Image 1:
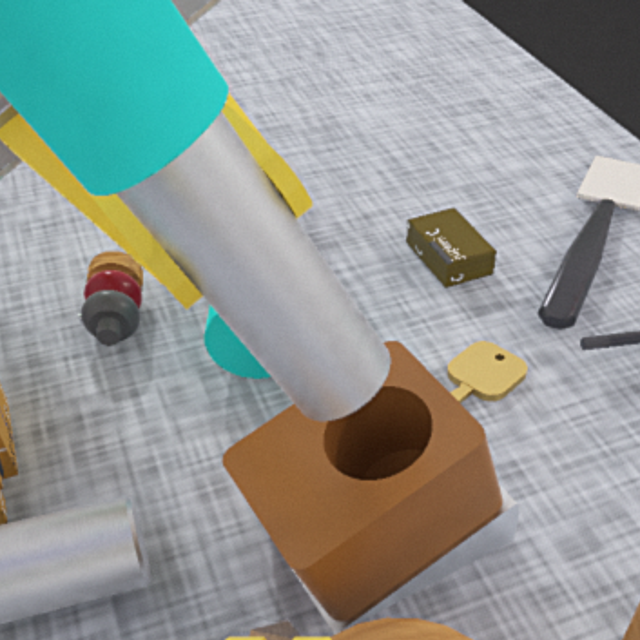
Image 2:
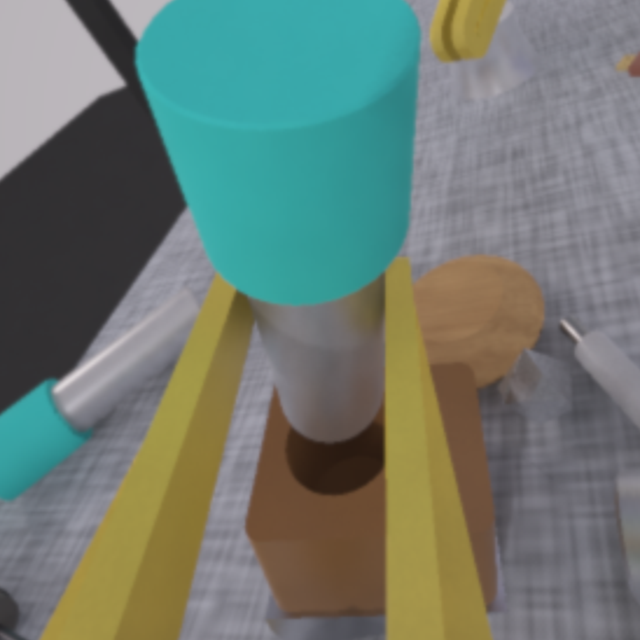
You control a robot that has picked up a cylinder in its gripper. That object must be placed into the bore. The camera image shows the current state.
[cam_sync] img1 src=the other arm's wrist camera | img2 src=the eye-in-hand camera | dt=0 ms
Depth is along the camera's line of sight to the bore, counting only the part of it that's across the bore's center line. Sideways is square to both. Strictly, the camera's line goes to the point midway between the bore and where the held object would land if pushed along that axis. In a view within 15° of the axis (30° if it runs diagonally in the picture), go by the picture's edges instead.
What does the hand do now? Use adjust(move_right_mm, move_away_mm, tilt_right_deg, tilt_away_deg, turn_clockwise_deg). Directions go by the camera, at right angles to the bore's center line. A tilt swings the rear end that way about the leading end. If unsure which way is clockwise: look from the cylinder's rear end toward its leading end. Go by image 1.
adjust(2.1, -0.8, 10, -14, 0)
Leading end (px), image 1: [346, 382]
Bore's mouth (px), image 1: [377, 431]
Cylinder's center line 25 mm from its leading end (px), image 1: [294, 315]
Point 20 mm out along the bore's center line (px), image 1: [358, 390]
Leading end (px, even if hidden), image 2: [332, 387]
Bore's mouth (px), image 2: [339, 438]
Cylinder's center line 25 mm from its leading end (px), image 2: [326, 345]
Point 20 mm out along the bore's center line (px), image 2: [328, 393]
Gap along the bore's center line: 24 mm
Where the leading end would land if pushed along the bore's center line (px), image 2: [346, 441]
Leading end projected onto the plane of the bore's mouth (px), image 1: [369, 432]

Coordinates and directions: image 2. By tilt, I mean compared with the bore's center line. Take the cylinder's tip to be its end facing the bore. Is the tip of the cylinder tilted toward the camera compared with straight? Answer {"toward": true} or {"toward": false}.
{"toward": false}
